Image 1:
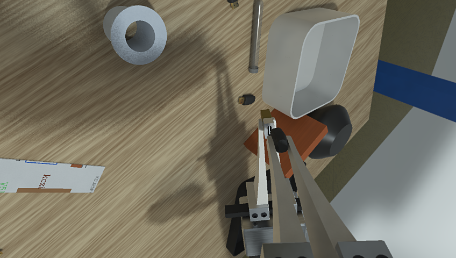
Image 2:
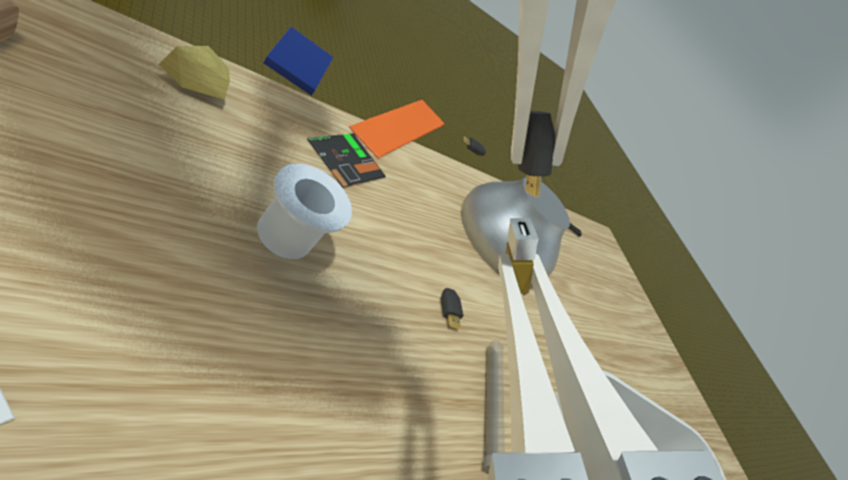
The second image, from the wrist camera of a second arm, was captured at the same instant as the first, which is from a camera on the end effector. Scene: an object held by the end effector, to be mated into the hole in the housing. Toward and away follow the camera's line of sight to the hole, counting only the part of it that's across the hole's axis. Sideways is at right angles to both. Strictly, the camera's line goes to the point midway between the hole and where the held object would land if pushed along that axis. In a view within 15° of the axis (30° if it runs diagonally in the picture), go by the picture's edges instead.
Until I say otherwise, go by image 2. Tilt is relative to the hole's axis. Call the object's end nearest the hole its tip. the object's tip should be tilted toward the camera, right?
no
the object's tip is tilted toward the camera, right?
yes
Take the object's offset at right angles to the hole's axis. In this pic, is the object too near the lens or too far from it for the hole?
Too far
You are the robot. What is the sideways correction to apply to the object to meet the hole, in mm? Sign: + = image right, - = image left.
-1.1 mm
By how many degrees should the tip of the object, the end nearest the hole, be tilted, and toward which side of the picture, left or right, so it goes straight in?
4° to the left
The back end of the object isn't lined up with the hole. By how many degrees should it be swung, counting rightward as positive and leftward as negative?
+4°
